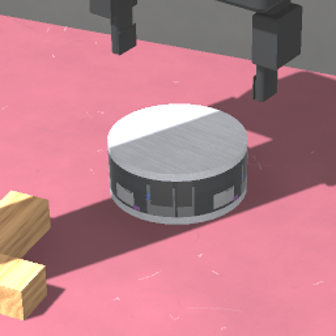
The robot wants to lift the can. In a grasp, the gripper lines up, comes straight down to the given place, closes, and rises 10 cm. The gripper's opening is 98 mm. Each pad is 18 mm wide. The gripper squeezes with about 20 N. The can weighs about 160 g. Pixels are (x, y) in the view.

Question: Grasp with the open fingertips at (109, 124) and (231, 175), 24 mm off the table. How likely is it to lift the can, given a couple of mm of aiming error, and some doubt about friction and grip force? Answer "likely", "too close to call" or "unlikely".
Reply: too close to call
